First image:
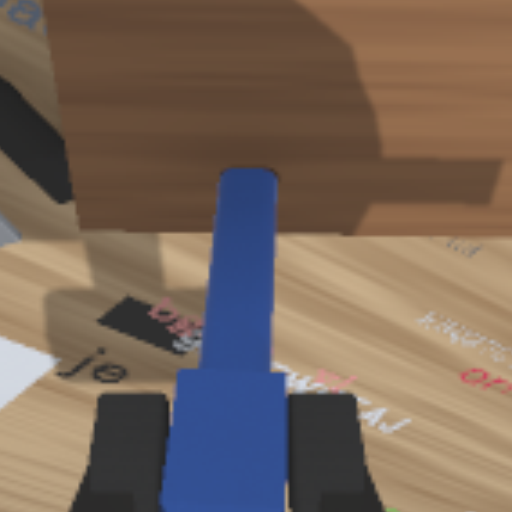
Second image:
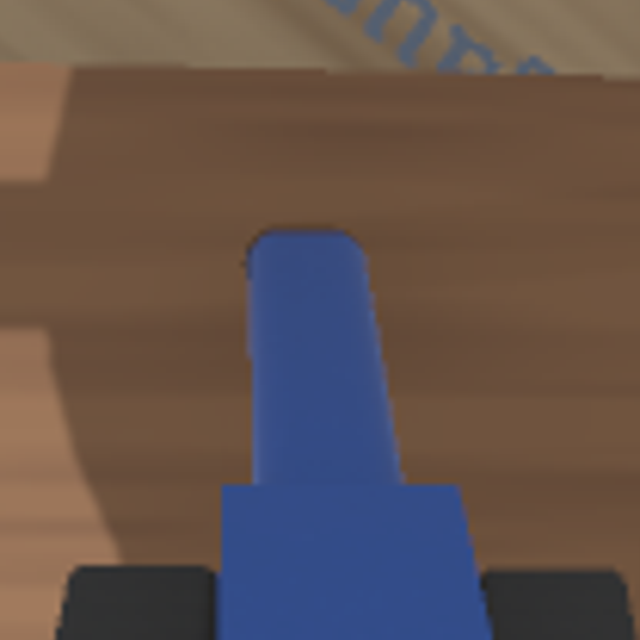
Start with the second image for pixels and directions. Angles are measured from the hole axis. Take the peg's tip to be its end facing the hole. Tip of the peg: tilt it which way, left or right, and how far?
2° to the right
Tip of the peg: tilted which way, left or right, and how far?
2° to the left
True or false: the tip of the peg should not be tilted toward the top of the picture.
True
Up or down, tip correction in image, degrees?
Down 17°
